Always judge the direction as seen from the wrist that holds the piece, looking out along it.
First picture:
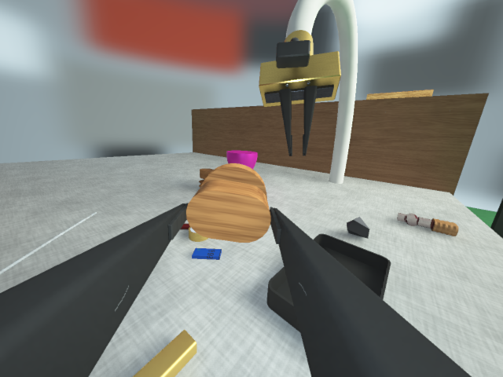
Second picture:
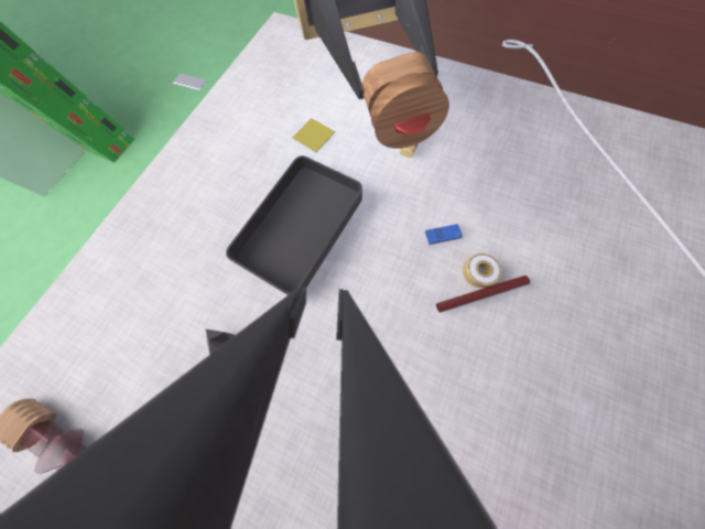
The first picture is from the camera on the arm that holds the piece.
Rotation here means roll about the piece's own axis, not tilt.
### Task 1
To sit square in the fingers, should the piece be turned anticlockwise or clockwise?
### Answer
anticlockwise
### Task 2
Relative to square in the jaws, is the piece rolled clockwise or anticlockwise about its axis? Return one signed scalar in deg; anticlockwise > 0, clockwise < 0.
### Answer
-5.7
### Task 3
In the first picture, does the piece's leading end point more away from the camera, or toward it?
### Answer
away
